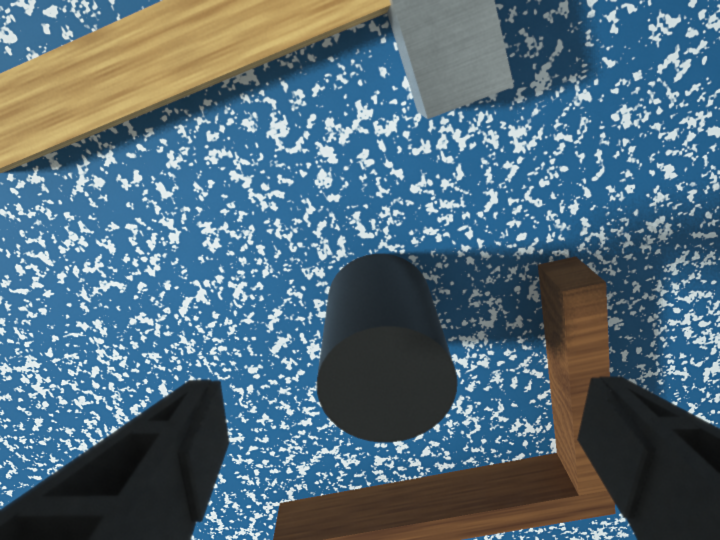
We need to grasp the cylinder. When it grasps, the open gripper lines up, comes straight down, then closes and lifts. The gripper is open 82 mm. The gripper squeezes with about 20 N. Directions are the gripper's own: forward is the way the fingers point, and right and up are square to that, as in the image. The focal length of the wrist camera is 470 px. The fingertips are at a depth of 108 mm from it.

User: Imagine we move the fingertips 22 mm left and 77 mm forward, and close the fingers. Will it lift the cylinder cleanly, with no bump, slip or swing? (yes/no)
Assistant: no

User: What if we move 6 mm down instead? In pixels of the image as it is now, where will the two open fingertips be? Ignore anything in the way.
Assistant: (229, 431) and (577, 429)

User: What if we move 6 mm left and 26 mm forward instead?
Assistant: (227, 349) and (519, 347)

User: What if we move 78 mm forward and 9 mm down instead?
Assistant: (280, 297) and (491, 295)

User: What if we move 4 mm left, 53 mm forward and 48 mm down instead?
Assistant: (267, 420) and (486, 418)
